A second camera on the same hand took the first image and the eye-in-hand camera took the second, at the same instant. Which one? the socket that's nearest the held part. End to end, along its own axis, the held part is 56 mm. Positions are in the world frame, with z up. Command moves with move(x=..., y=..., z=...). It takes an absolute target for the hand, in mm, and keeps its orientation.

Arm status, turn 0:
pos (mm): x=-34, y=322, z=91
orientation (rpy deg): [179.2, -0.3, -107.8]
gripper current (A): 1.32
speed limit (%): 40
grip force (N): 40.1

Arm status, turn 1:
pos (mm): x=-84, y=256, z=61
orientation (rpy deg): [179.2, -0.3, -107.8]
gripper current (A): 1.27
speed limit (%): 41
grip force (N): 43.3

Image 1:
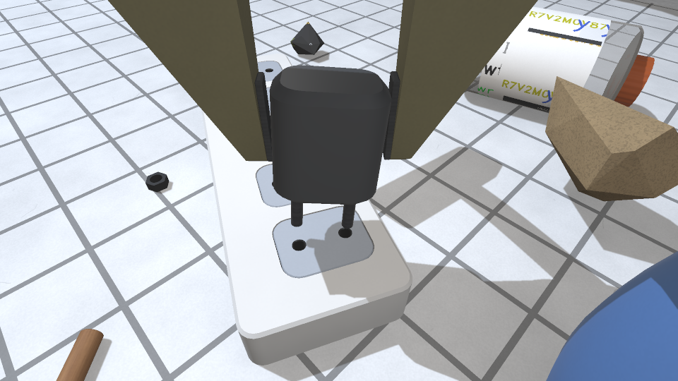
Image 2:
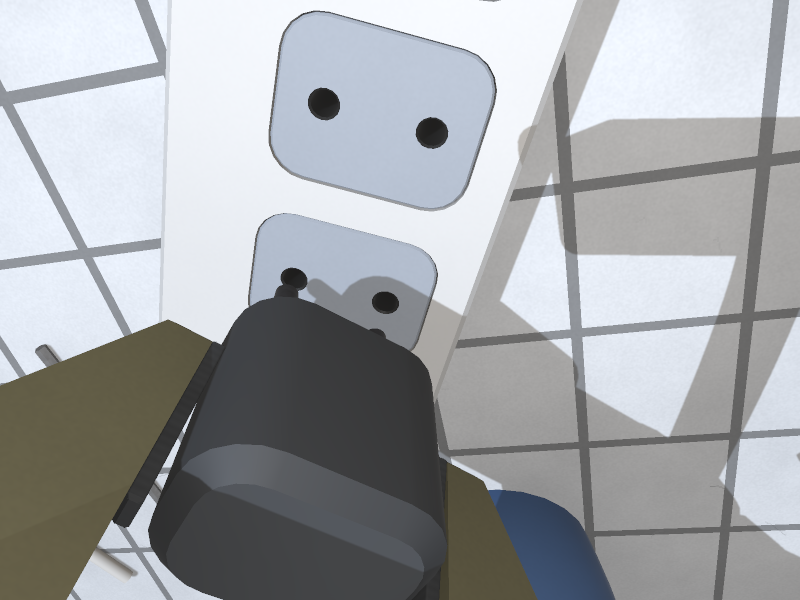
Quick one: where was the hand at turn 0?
x=-34, y=322, z=91

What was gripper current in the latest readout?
1.27 A

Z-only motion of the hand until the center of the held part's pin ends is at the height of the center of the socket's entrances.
move(x=-84, y=256, z=53)

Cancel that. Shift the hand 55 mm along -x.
move(x=-139, y=256, z=61)
